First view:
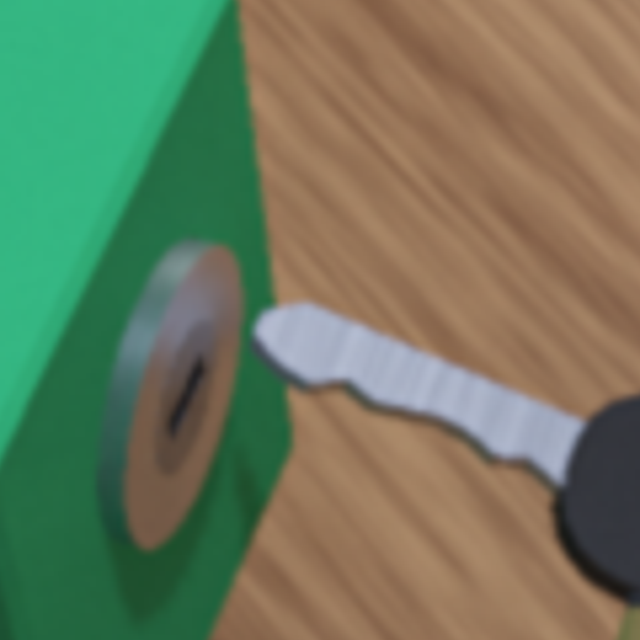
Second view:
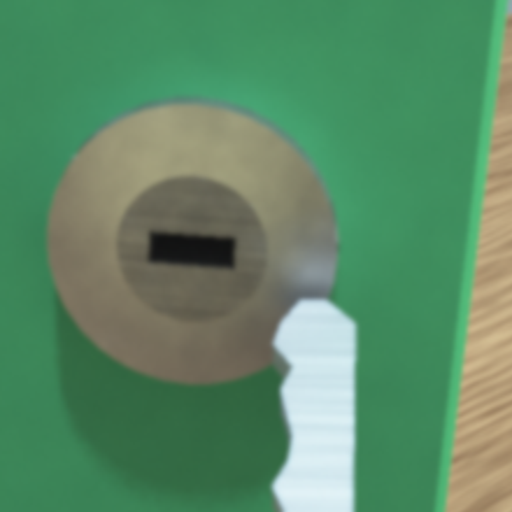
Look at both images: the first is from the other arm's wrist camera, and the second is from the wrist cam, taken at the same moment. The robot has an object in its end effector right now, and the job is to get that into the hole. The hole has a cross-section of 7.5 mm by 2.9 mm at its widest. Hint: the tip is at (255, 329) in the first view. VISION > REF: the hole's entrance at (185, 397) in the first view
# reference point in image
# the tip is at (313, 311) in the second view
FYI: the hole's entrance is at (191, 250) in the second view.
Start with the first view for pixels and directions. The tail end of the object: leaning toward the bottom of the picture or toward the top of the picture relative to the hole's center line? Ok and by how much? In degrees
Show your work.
Tip at (255, 329)
30 mm back along its center line: (586, 470)
If it were straight, that would be at (601, 416)
The difference has a component of 55.9 px toward the bottom of the picture
At about 12.08 px/mm, that's 55.9 / 12.08 = 4.6 mm
Its tail end leans asin(4.6 / 30) = 9° that way, so its tip points toward the top of the picture
=> 9 degrees down

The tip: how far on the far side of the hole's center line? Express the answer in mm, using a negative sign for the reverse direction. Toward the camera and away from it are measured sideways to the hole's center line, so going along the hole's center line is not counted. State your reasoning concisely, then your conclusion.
The first view: tip at (255, 329), hole at (185, 397)
The second view: tip at (313, 311), hole at (191, 250)
Let g be the gap along the axis, d the offset away from the first view's camera, and s the offset downward in the first view
s ≈ -6.8 mm
In the first view it looks 4.2 mm out along the axis: 0.96 g + 0.28 d = 4.2
In the second view it looks 11.5 mm across the axis (right is positive): 0.73 d - 0.69 s = 11.5
Solving: g = 1.7 mm, d = 9.3 mm
=> 9.3

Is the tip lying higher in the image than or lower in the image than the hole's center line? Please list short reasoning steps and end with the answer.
Tip at (255, 329), hole at (185, 397)
Gap along the axis ≈ 1.6 mm
Pushed straight in, it lands at (237, 325)
Its miss has a component of 83.0 px toward the top of the picture
Scale that way ≈ 12.25 px/mm
Offset = 83.0 / 12.25 = 6.8 mm
=> higher

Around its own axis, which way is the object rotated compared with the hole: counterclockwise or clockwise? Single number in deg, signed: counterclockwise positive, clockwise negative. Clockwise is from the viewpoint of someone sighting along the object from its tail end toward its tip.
3

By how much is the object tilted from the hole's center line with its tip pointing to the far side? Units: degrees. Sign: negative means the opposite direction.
-17
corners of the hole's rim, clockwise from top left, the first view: (200, 350), (204, 372), (170, 444), (166, 423)
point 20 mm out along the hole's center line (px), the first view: (421, 458)
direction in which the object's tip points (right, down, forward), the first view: [-0.91, -0.39, -0.13]
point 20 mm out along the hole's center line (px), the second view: (166, 338)
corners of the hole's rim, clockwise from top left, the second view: (148, 230), (236, 236), (234, 269), (148, 263)
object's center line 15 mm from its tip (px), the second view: (309, 432)
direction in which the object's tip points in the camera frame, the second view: [0.04, -0.75, 0.66]
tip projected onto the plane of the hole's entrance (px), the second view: (314, 304)
